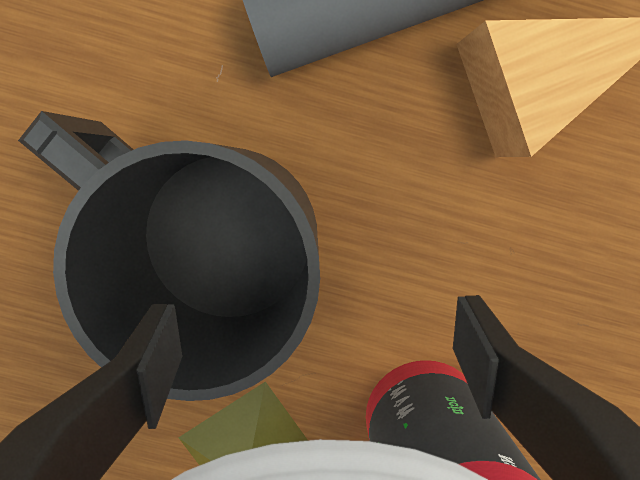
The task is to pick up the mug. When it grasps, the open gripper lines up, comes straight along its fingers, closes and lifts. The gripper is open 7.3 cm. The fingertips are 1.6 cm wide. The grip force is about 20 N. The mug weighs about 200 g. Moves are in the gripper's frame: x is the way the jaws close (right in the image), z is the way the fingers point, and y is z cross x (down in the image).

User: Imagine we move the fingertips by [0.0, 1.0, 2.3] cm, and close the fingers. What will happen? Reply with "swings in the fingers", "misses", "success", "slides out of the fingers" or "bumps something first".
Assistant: success

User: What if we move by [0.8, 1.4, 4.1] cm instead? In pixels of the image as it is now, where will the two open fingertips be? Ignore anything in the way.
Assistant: [232, 297] and [443, 291]

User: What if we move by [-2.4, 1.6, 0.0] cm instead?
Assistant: [99, 381] and [363, 373]
